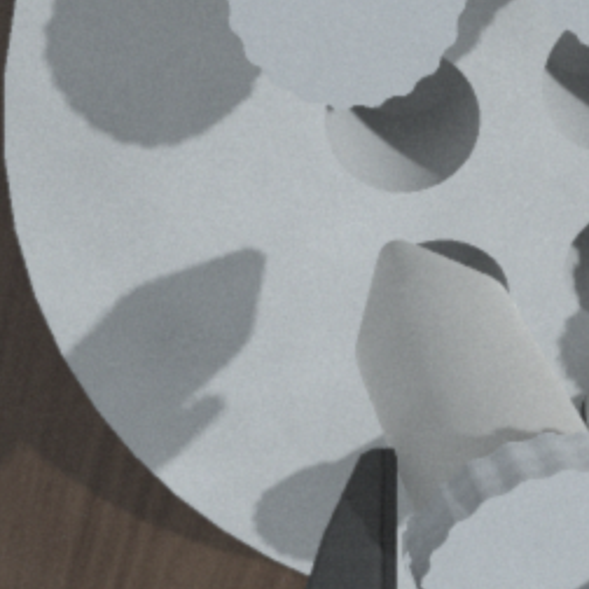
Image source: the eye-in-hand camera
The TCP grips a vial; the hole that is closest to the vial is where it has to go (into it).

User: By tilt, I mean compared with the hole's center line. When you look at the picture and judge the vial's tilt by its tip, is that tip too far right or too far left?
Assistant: The tip is too far left.
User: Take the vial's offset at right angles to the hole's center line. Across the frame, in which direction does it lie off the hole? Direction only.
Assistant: left
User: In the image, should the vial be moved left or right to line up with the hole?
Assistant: Right
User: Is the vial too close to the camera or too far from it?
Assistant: Too far
